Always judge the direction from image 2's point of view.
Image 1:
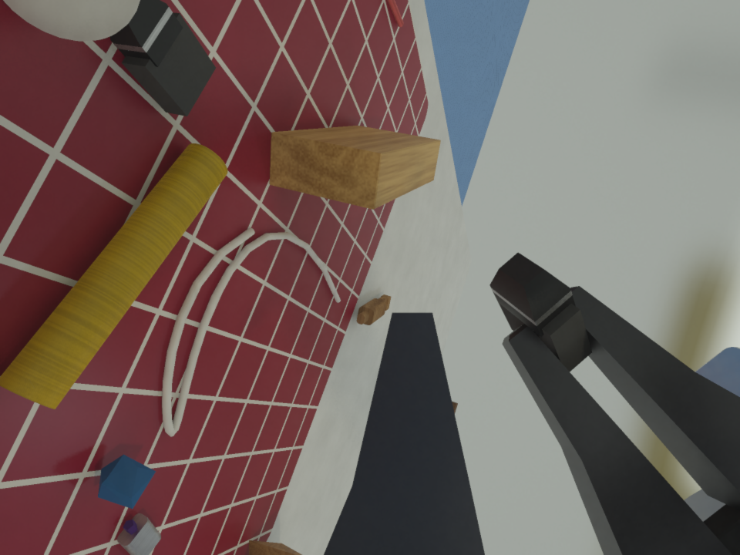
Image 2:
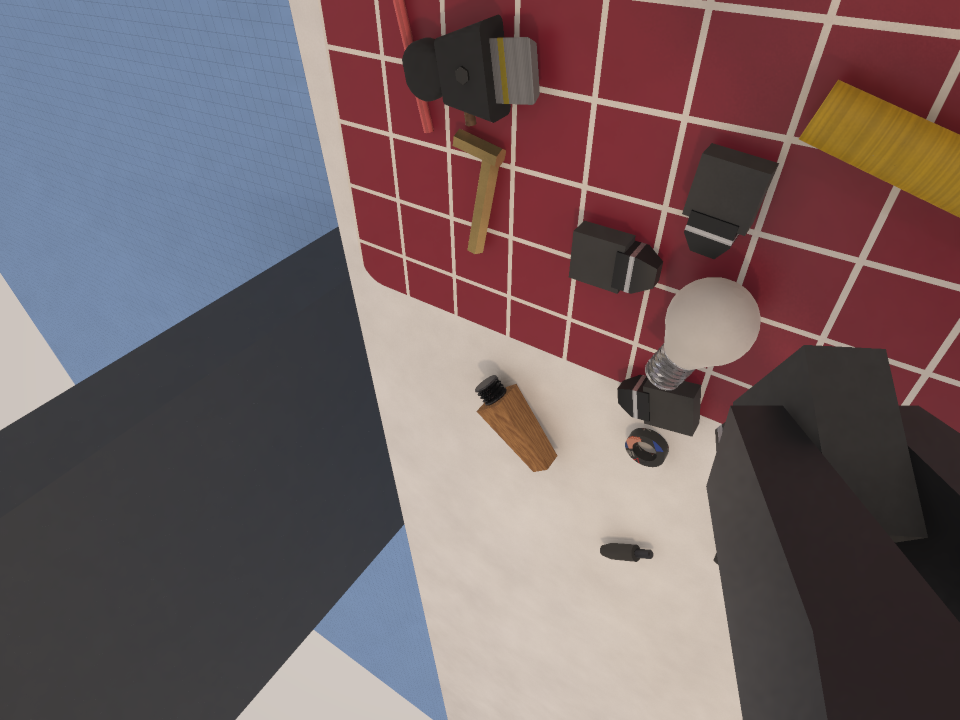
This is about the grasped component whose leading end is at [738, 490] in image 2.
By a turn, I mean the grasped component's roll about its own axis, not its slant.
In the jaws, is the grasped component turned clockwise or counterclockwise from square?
clockwise

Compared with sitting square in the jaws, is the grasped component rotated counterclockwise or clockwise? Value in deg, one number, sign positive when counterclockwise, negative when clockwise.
-3
